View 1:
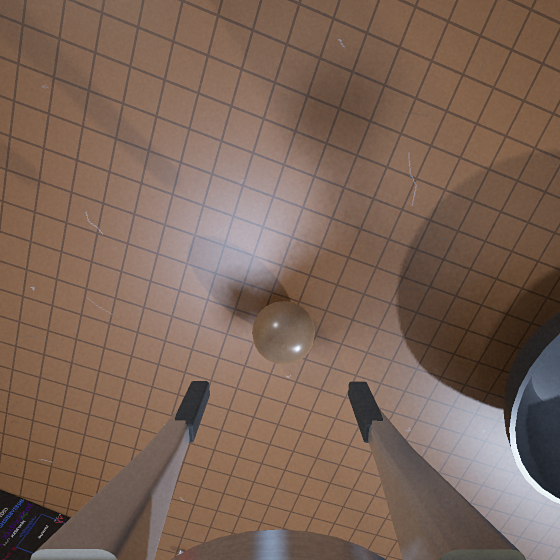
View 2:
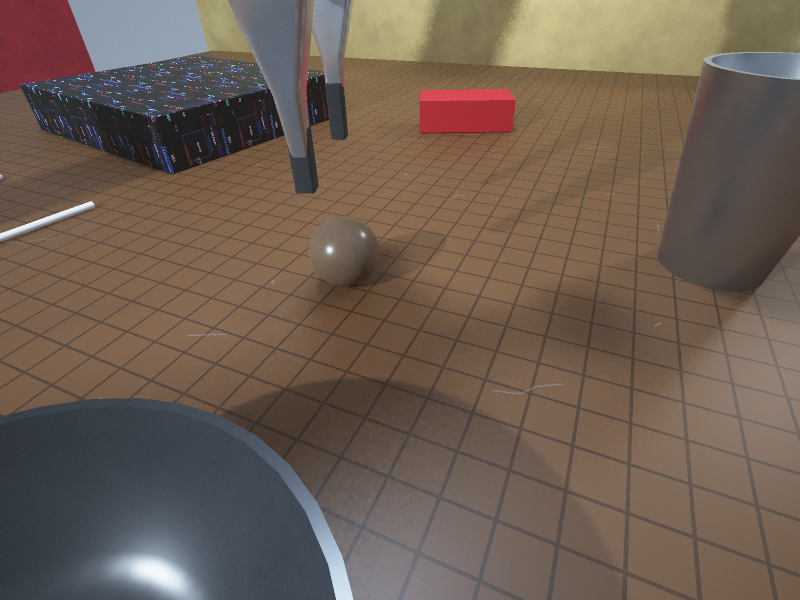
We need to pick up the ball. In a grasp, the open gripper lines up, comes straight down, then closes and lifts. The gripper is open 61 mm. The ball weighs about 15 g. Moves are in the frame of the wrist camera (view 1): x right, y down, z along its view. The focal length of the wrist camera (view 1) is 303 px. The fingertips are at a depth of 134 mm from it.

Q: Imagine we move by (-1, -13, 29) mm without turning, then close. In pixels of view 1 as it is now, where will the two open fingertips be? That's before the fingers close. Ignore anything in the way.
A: (221, 345) and (334, 345)

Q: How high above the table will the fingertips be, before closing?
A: 35 mm

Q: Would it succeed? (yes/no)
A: no

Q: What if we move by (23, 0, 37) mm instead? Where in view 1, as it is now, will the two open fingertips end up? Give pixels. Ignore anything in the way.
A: (266, 365) and (374, 365)

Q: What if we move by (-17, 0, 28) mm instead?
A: (190, 369) and (304, 370)

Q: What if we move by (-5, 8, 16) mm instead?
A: (208, 393) and (331, 394)
